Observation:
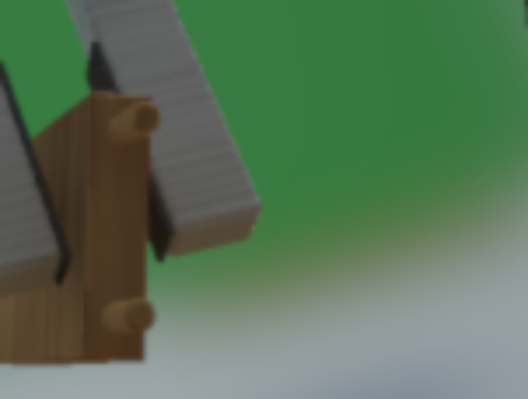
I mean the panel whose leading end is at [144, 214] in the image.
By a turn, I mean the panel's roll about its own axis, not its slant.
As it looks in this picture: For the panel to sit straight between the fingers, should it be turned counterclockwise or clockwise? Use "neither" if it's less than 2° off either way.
counterclockwise
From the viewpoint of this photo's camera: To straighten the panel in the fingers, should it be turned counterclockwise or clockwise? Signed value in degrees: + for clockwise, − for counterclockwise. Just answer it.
-17
